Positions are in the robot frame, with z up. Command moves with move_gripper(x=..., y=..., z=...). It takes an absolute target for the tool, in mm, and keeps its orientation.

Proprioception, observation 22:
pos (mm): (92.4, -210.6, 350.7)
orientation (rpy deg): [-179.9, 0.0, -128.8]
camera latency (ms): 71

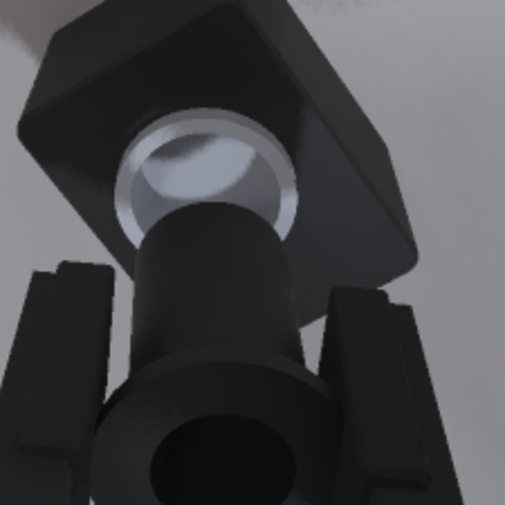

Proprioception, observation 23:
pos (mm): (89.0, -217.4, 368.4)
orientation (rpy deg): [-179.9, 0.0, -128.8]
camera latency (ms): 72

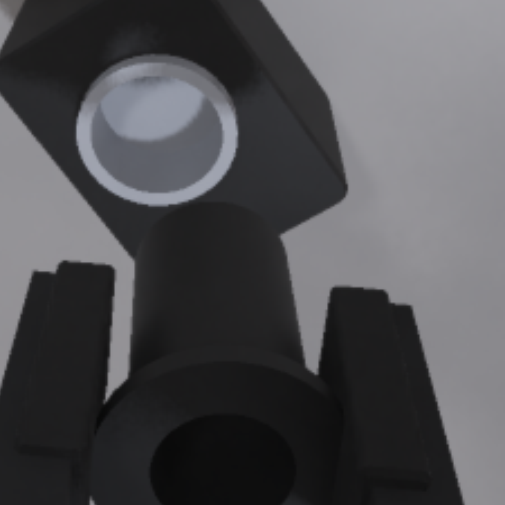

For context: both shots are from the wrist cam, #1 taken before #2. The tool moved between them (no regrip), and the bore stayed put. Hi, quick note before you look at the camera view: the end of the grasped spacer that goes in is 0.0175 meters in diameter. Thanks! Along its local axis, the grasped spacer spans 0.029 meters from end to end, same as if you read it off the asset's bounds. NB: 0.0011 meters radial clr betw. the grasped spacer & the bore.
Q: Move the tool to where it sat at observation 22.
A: move_gripper(x=92.4, y=-210.6, z=350.7)
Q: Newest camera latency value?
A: 72 ms
